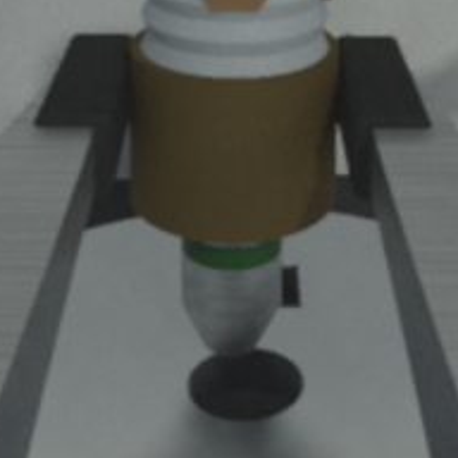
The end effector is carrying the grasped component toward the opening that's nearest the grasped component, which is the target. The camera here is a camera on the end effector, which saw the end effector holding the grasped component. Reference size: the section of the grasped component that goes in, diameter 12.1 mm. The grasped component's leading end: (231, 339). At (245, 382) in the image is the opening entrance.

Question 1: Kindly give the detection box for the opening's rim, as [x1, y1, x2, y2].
[187, 347, 303, 421]

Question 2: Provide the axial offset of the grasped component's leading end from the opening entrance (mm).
2

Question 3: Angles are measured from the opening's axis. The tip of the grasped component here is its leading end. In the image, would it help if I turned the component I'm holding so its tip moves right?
Yes

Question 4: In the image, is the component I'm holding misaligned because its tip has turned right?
No

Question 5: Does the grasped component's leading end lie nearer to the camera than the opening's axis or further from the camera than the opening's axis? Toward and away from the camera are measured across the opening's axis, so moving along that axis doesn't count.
Further

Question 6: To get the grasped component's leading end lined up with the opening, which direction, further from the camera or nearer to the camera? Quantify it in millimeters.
5 mm nearer

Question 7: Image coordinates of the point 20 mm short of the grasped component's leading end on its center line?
(233, 183)

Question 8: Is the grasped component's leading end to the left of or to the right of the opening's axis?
Left

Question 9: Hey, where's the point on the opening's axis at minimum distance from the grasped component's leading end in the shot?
(245, 363)

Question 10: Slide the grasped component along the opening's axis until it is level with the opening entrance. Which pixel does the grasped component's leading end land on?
(231, 357)

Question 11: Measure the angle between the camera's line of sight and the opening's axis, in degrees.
56

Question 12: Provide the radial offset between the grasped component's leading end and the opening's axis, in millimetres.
5
